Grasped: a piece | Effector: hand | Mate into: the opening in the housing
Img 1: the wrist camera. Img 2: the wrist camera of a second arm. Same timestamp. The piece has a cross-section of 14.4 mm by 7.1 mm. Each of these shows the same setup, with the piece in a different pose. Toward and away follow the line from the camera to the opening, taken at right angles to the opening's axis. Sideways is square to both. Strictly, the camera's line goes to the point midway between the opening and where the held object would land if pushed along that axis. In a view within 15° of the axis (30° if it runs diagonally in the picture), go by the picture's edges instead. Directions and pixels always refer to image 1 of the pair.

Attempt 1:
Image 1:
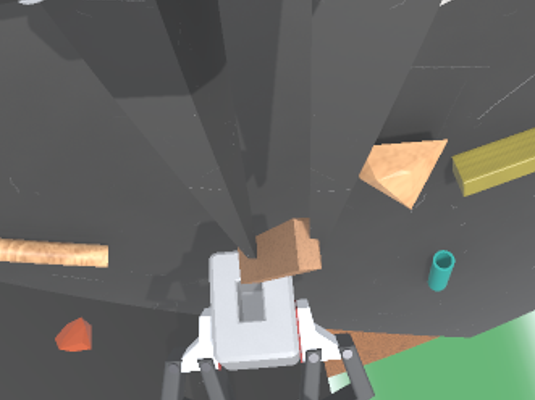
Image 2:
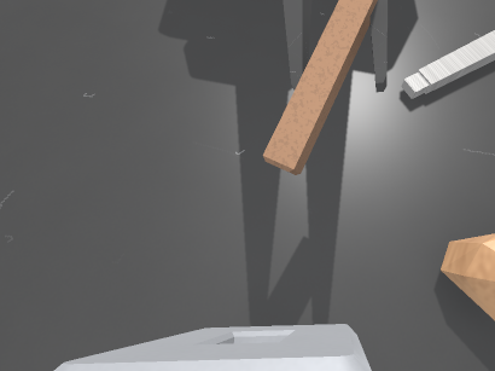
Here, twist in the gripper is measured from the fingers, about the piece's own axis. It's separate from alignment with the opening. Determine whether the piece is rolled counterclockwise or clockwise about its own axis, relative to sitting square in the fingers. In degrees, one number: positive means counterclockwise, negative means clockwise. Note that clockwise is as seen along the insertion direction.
+9

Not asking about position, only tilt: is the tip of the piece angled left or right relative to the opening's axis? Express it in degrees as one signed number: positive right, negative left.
-20
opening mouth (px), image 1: (250, 299)
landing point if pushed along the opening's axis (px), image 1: (255, 289)

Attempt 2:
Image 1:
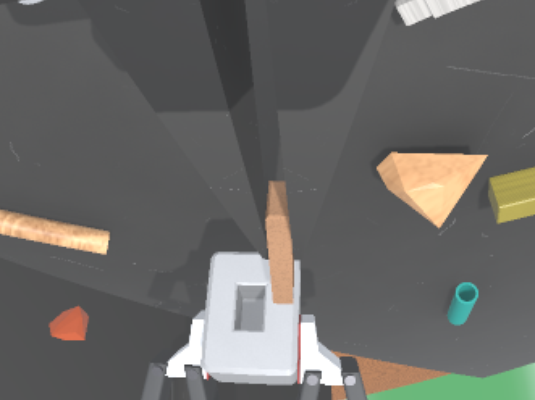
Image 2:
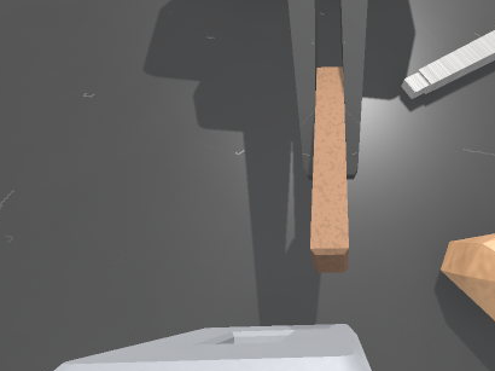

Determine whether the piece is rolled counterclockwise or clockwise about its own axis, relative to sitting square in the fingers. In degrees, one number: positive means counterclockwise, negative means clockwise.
0

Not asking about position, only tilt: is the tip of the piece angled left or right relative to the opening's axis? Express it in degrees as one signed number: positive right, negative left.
-3
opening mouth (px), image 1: (249, 306)
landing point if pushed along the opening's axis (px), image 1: (285, 297)

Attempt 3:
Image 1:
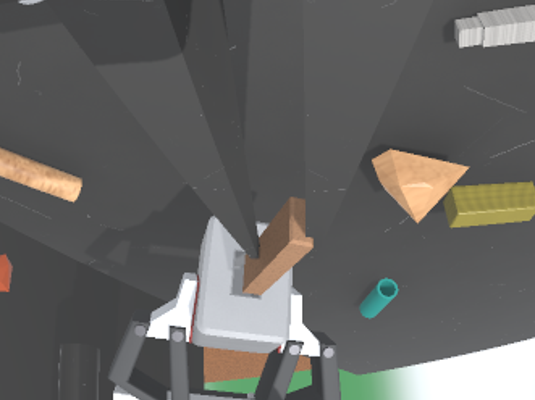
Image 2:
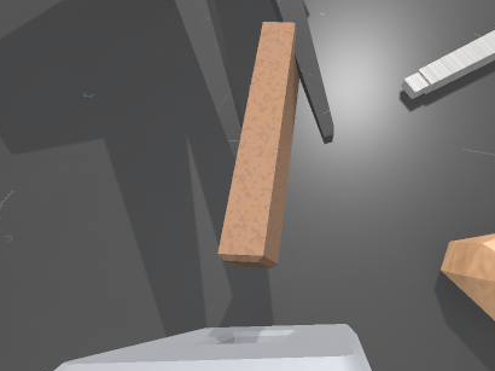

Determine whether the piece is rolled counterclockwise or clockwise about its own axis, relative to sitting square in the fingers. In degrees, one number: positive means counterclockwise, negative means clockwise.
0

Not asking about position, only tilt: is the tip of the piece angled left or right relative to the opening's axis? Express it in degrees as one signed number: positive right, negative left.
-4
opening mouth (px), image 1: (247, 273)
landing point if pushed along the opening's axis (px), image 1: (246, 284)

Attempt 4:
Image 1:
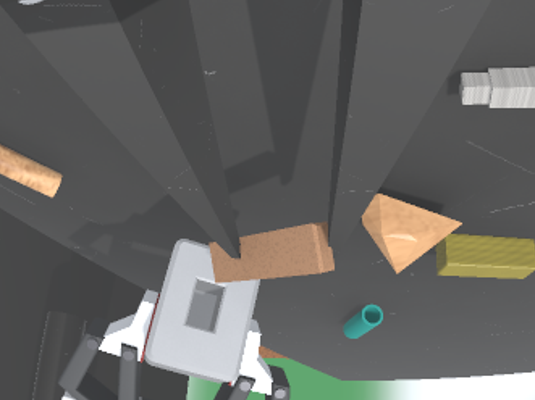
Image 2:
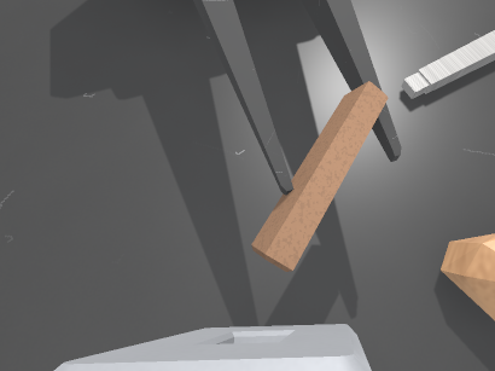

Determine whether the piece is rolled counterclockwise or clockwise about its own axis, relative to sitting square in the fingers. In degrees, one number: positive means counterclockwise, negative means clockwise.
+16

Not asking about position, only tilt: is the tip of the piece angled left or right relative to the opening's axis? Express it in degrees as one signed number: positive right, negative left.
-29
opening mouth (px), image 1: (205, 304)
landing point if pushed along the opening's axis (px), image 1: (212, 271)

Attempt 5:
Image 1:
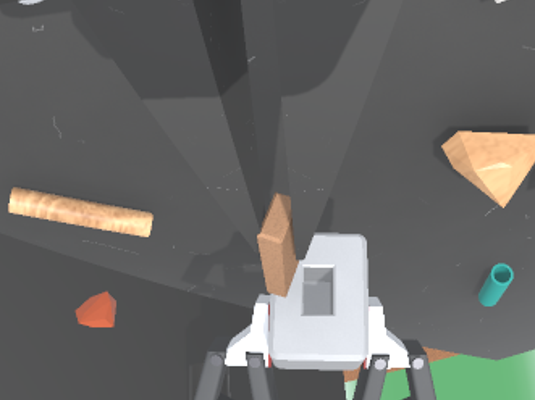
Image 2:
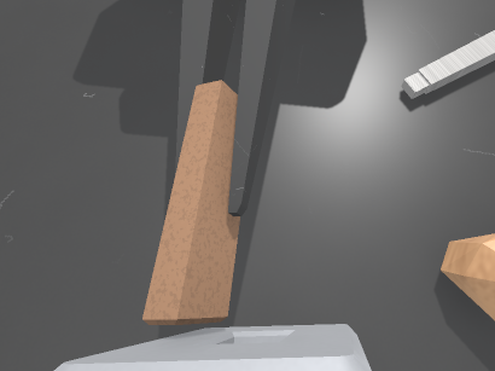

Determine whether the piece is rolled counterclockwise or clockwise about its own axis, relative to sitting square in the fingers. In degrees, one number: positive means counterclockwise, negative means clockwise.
-17

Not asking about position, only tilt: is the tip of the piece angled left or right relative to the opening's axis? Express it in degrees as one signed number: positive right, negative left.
-1
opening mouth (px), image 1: (318, 290)
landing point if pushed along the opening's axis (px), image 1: (283, 279)
